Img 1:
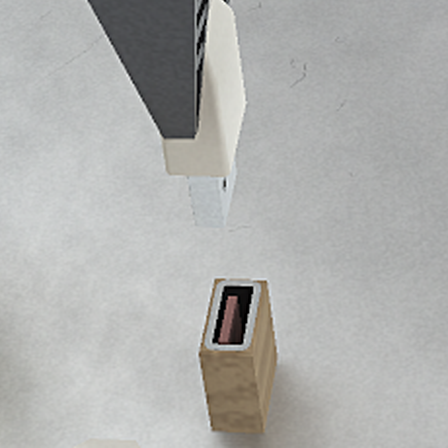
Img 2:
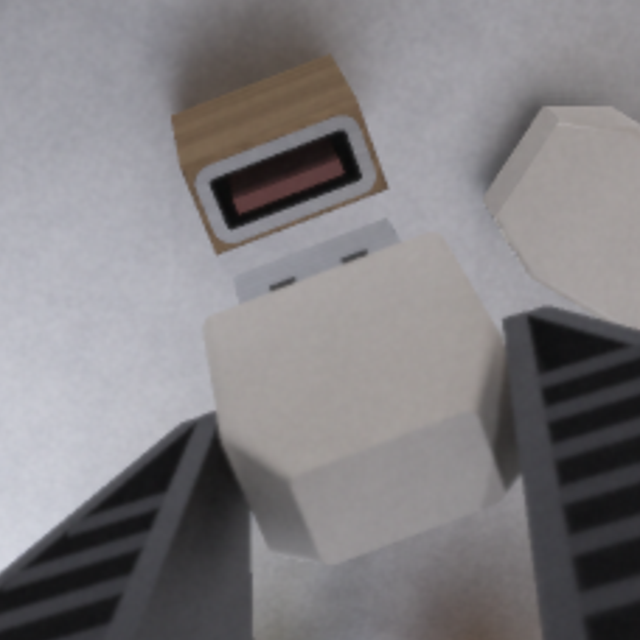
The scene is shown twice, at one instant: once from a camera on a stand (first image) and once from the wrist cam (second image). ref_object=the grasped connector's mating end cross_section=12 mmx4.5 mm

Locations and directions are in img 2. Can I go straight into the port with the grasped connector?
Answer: Yes. It's lined up and straight, so guide it straight in.
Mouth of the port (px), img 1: [233, 315]
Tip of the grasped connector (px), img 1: [216, 200]
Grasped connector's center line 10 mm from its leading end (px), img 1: [208, 149]
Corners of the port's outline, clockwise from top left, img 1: [223, 285], [254, 286], [242, 345], [211, 344]
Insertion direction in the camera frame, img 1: [0.12, 0.82, 0.57]
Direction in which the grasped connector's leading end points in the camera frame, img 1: [0.12, 0.82, 0.57]
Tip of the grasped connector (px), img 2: [320, 273]
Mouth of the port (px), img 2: [286, 179]
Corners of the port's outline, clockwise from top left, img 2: [207, 180], [344, 127], [363, 179], [228, 231]
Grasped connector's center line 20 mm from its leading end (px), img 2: [358, 379]
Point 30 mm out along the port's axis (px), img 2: [330, 302]
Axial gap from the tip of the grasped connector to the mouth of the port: 24 mm
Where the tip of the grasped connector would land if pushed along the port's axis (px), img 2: [285, 178]
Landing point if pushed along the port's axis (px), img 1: [233, 315]
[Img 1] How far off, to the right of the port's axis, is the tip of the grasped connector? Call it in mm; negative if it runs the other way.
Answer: 0
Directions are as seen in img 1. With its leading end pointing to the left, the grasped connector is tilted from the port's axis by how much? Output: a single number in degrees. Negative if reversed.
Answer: 0
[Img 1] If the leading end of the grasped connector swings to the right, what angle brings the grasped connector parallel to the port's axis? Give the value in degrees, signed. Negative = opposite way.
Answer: 0
